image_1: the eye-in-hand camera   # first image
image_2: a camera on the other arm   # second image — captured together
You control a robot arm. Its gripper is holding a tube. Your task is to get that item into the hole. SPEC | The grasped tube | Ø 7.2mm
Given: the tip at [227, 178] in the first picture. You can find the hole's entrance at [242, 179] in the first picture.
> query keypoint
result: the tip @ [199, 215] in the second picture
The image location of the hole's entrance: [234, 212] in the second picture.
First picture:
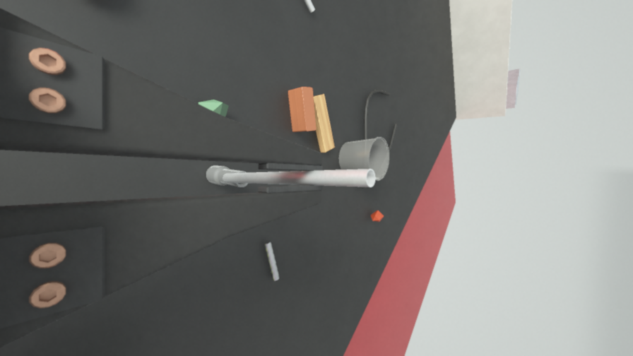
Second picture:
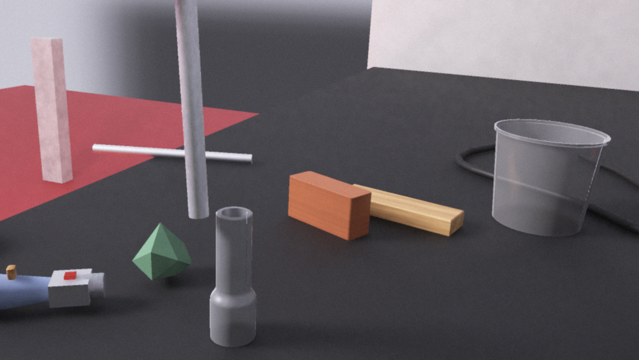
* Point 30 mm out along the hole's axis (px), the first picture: [263, 182]
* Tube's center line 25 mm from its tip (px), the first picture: [242, 178]

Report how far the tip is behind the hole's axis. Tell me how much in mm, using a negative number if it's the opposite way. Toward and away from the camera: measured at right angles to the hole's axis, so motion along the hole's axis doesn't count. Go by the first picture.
-14

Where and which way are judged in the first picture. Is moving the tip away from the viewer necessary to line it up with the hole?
Yes

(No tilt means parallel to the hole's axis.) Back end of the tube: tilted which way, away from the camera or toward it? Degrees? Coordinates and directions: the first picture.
Toward the camera, 2°

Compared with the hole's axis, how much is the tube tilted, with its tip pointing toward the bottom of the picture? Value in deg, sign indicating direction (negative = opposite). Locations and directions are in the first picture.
5

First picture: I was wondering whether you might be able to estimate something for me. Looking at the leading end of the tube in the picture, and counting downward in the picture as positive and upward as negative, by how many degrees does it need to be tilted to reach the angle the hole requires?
-5°
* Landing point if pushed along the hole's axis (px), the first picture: [226, 177]
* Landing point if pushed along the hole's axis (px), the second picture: [199, 217]
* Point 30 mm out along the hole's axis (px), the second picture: [235, 135]
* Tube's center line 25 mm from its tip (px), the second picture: [194, 148]
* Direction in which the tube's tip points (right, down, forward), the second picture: [0.01, 0.97, 0.24]
